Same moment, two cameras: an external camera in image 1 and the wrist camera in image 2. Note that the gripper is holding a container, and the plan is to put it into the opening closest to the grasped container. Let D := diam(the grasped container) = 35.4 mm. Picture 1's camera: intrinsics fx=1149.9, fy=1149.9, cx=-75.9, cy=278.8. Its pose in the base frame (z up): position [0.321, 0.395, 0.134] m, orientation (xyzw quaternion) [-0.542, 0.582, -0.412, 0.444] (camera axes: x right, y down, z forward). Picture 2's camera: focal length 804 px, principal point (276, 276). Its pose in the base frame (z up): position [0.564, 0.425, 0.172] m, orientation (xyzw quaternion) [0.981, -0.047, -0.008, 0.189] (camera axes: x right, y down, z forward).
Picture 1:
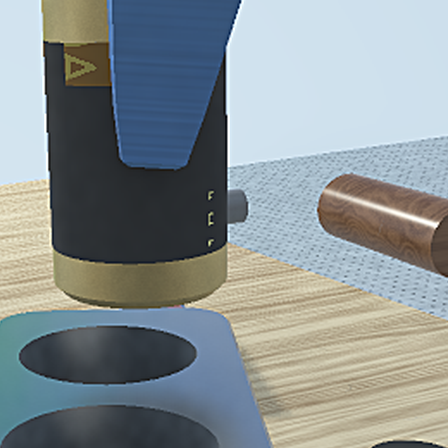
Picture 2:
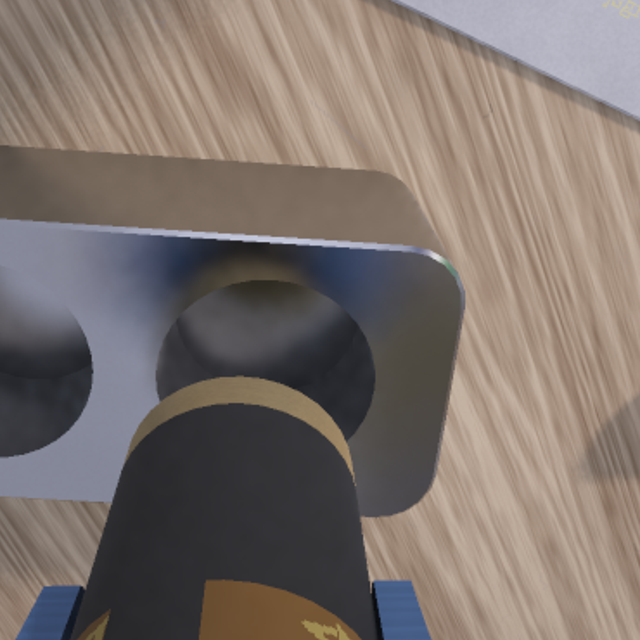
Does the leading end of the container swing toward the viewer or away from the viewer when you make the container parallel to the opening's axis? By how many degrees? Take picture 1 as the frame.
0 deg

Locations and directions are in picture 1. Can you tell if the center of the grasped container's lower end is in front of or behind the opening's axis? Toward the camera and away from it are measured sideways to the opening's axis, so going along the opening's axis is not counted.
In front
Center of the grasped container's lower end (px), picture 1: (139, 286)
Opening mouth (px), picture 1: (106, 353)
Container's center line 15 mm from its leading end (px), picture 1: (137, 216)
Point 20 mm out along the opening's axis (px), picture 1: (104, 263)
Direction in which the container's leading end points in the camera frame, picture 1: [0.07, 0.96, 0.27]
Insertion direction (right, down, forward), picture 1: [0.07, 0.96, 0.26]
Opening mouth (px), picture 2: (265, 381)
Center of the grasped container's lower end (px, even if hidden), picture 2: (239, 468)
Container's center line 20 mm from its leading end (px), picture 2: (233, 556)
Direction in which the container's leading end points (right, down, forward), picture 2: [0.00, -0.37, 0.93]
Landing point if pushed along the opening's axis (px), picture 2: (243, 416)
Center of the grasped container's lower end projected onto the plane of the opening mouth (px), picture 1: (141, 357)

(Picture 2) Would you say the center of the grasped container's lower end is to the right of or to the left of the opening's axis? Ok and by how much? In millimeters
4 mm left

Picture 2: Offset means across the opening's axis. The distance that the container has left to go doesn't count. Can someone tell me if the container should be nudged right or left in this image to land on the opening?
It should be nudged right.
